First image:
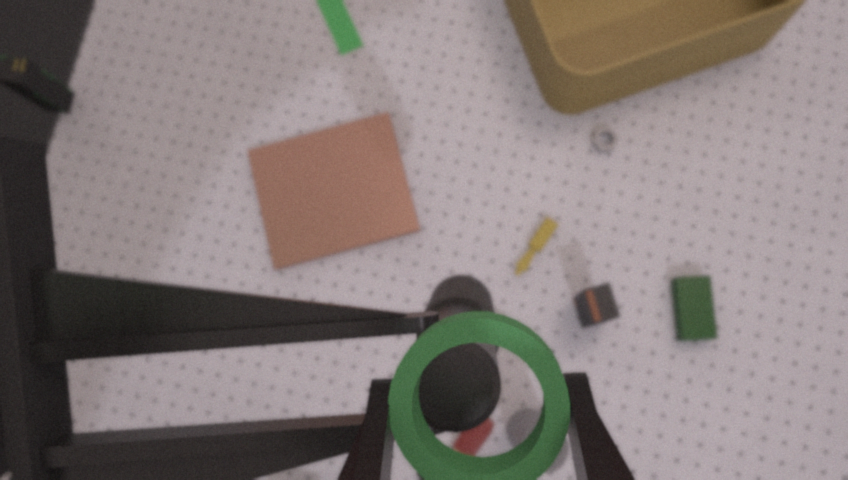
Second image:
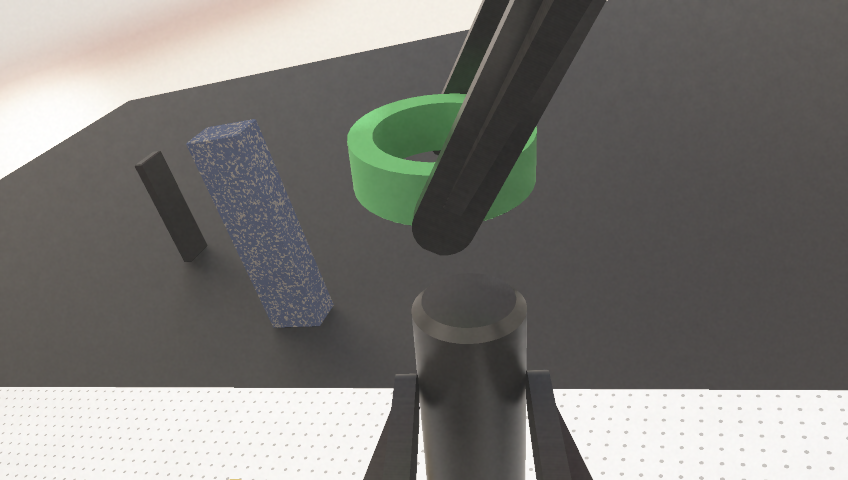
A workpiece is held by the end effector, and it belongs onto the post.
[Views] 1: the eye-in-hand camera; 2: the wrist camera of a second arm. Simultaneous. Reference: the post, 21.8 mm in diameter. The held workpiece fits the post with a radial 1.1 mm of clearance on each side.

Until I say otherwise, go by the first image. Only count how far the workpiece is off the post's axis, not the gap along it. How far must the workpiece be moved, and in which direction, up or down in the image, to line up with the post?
4 mm down
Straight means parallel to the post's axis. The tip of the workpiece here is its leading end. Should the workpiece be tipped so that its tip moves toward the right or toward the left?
Its tip should move toward the left.
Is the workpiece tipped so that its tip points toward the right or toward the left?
Its tip points toward the right.
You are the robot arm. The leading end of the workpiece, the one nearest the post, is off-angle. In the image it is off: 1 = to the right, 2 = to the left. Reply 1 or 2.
1
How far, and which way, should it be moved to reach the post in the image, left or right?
6 mm left
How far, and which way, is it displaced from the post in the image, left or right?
6 mm right
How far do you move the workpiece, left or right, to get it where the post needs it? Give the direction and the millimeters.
6 mm left
